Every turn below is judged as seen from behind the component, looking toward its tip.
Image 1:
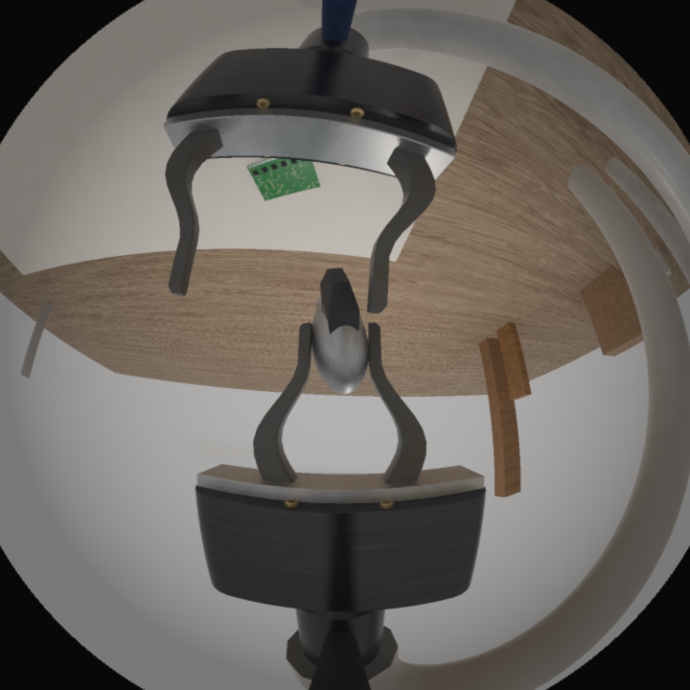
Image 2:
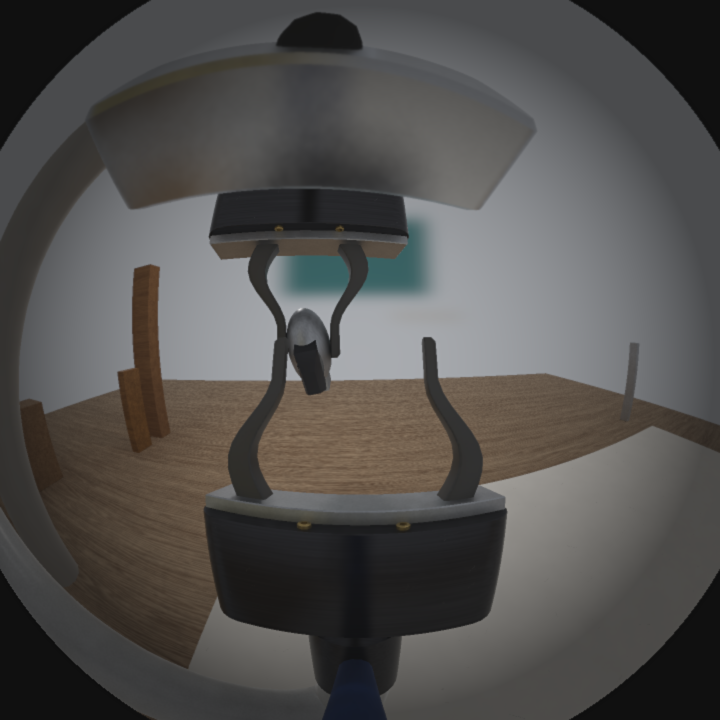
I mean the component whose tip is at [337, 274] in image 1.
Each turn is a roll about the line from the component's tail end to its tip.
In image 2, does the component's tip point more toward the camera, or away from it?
Toward
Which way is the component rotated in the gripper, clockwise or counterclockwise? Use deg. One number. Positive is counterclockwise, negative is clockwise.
-12
